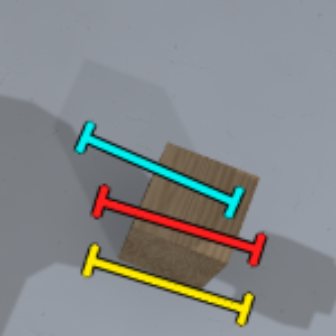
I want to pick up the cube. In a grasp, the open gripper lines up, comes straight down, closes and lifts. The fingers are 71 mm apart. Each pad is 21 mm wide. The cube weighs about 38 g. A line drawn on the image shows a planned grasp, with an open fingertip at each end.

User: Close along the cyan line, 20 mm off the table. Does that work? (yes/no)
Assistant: no
